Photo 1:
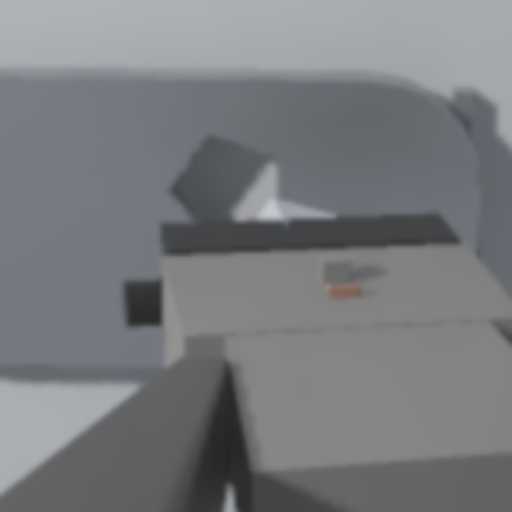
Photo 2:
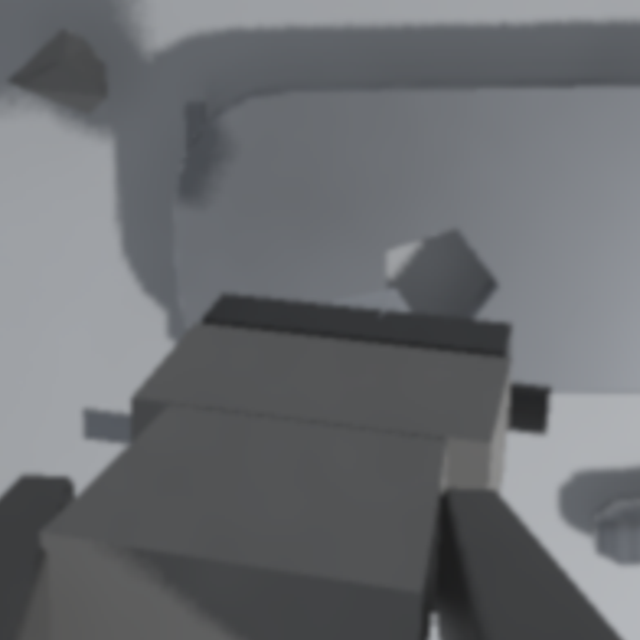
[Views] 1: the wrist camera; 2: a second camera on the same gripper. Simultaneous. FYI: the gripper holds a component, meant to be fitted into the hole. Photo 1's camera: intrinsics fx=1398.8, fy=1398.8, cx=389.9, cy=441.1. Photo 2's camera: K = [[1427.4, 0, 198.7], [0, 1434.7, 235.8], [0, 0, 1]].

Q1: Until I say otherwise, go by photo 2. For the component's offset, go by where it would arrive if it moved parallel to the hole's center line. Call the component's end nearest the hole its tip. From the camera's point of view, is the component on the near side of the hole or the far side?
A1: The near side.

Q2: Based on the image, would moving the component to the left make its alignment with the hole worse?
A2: Yes

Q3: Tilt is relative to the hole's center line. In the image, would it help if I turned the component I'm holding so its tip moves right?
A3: No

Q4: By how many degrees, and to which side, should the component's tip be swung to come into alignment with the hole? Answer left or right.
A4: 13 degrees, left

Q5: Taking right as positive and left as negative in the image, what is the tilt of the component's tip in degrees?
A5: 13°
